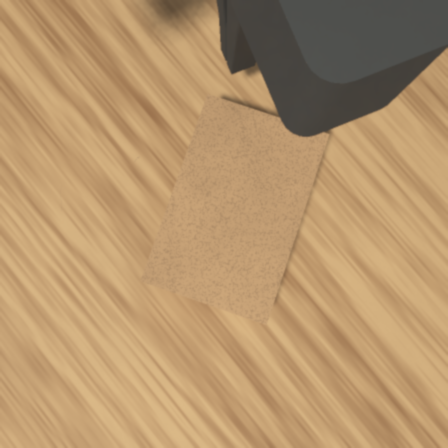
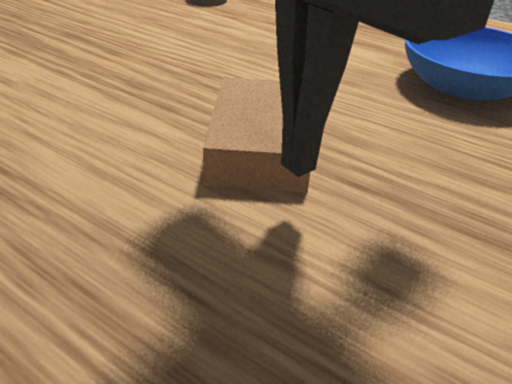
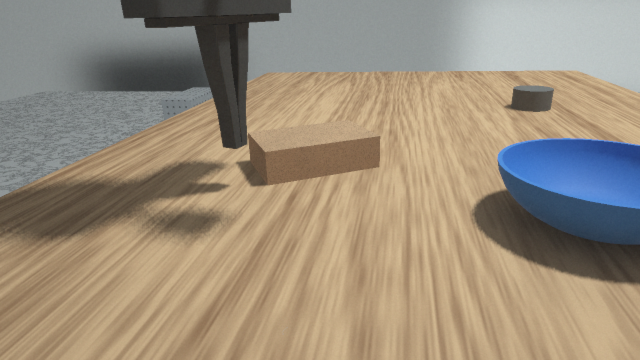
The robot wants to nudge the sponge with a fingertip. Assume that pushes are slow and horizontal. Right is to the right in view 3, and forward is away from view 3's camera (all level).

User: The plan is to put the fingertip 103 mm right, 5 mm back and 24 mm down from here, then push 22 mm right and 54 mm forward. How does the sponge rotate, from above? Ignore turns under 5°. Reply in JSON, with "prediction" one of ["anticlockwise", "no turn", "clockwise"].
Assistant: {"prediction": "anticlockwise"}
